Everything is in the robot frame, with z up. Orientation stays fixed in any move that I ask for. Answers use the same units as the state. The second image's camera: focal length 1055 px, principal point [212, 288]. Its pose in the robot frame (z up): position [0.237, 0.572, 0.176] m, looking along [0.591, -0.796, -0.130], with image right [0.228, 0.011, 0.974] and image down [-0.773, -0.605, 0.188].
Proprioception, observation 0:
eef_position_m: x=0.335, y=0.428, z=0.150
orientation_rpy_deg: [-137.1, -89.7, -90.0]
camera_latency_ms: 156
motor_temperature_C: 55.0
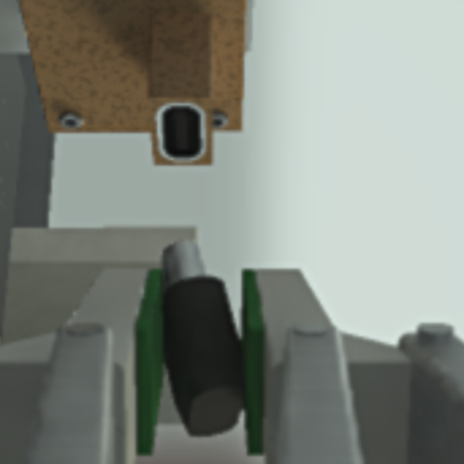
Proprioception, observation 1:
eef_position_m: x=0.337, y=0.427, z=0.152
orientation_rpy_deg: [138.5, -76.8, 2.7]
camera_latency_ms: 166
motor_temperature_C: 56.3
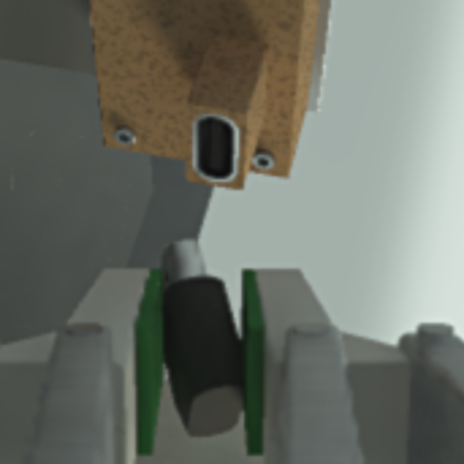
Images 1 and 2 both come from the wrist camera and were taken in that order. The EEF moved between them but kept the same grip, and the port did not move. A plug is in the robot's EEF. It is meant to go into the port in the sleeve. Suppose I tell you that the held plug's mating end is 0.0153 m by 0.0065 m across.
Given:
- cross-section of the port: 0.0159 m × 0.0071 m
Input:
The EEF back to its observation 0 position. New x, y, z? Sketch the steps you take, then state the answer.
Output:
Now at x=0.337, y=0.427, z=0.152
Move by x=-0.002, y=0.001, z=-0.002
x: 0.337 - 0.002 = 0.335
y: 0.427 + 0.001 = 0.428
z: 0.152 - 0.002 = 0.150
Answer: x=0.335, y=0.428, z=0.150

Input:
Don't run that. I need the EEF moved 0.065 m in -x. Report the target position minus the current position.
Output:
x=-0.065, y=0.000, z=0.000
